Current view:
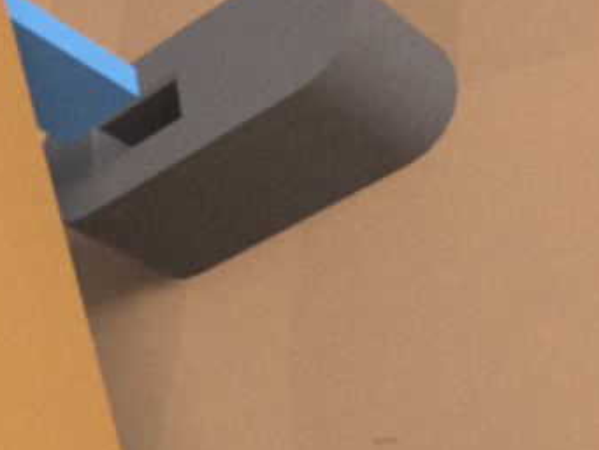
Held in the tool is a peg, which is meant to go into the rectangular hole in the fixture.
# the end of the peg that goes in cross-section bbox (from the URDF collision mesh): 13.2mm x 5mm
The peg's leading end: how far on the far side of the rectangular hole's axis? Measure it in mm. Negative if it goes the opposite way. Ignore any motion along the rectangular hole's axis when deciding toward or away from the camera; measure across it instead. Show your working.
Leading end at (103, 108), rectangular hole at (134, 121)
Gap along the axis ≈ 8.4 mm
Pushed straight in, it lands at (144, 133)
Its miss has a component of 14.7 px toward the camera
Scale that way ≈ 4.47 px/mm
Offset = 14.7 / 4.47 = 3.3 mm
So: -3.3
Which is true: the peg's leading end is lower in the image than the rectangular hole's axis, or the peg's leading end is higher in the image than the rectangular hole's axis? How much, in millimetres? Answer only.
lower, 0.7 mm
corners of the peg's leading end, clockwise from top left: (70, 119), (134, 74), (138, 97), (72, 142)
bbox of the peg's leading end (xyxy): [70, 74, 138, 142]
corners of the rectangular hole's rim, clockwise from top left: (94, 126), (172, 76), (177, 115), (98, 164)
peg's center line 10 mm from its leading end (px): (50, 77)
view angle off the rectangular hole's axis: 52°
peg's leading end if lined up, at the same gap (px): (93, 96)
